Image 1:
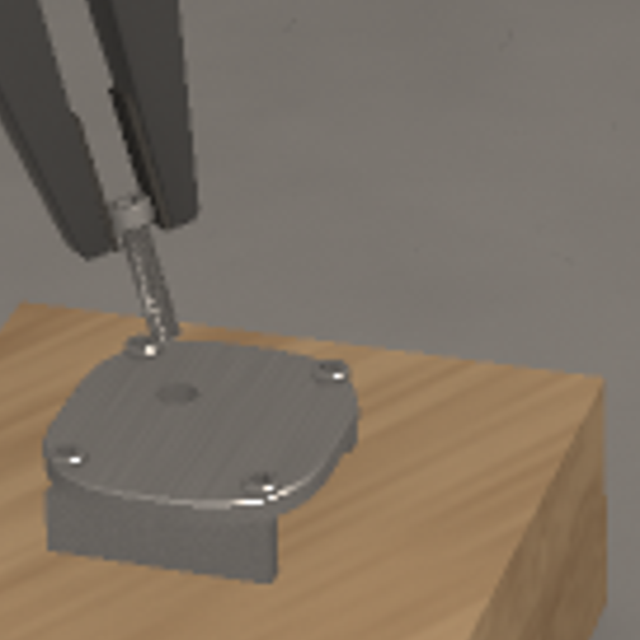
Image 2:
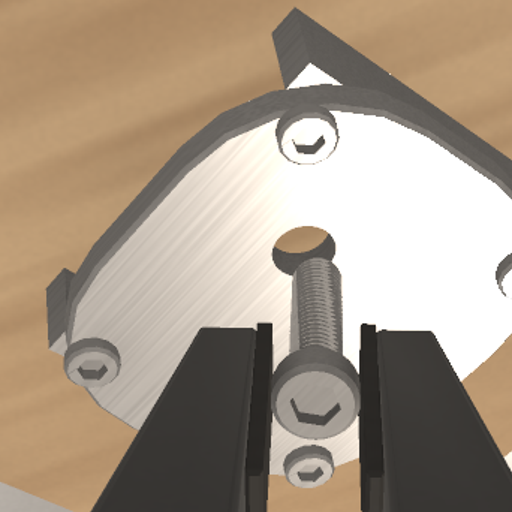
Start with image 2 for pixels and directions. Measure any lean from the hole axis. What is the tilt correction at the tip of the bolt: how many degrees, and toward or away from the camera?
15° toward the camera

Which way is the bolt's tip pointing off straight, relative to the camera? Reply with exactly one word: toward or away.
away

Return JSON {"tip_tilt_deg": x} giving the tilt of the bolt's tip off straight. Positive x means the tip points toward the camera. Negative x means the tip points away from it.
{"tip_tilt_deg": -15}

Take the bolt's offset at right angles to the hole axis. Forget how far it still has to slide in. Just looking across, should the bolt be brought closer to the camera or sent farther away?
farther away

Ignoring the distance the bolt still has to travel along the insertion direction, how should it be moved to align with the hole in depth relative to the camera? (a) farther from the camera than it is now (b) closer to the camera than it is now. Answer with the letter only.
a

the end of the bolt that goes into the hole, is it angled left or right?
right

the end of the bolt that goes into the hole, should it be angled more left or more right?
left
